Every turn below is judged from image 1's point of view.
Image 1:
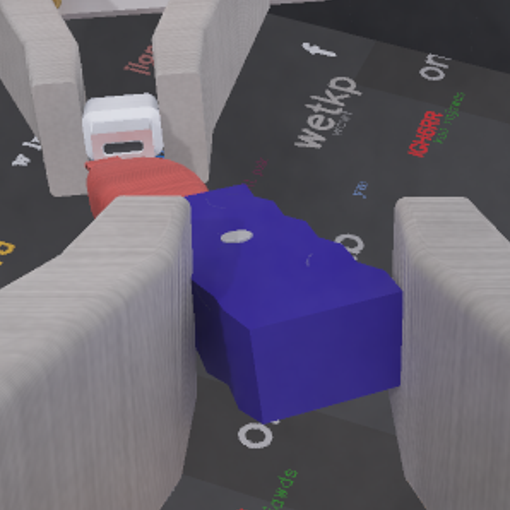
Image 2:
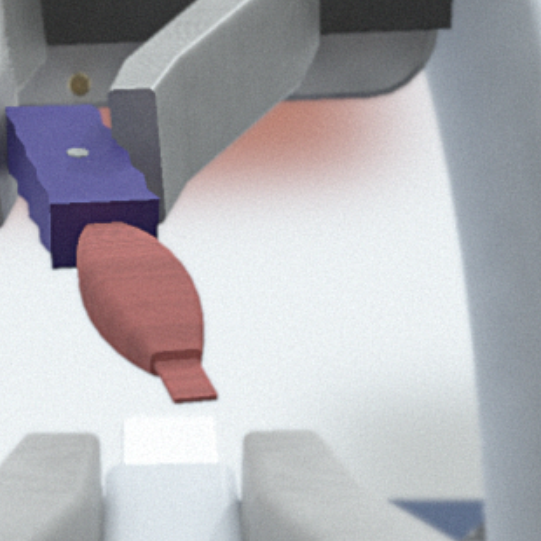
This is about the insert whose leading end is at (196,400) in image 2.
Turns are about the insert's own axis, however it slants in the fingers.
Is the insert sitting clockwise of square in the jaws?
no
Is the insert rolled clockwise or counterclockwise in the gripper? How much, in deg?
counterclockwise, 7 deg
